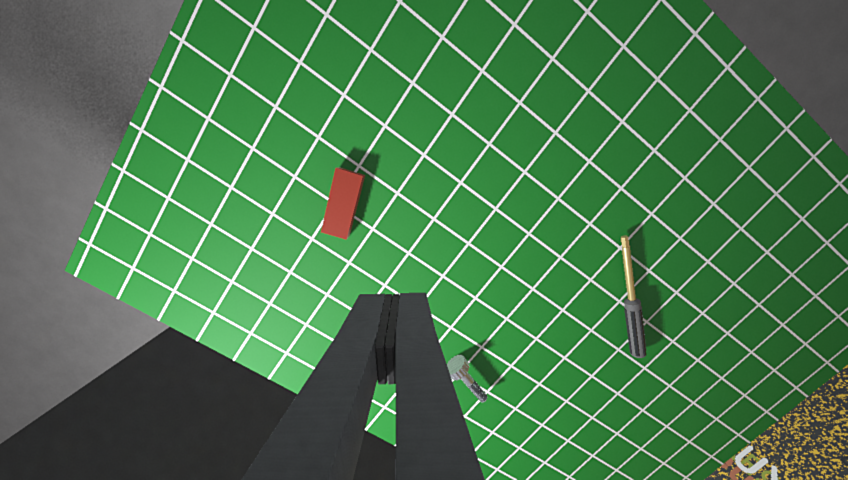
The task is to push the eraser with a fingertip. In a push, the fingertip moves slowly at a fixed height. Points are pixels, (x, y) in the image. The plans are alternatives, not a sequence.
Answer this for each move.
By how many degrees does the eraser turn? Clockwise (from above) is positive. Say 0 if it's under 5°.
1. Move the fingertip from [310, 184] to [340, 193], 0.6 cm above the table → 32
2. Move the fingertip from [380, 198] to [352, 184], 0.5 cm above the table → -35
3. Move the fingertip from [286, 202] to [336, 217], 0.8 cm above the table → -35
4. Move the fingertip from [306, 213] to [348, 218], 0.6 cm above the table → -52
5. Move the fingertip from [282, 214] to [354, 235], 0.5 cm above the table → -56
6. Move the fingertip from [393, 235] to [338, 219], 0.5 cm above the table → 40
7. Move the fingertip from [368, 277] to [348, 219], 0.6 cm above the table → 9
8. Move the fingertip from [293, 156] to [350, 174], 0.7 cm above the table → 35
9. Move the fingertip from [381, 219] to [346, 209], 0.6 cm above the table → 24
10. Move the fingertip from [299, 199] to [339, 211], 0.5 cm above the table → -25
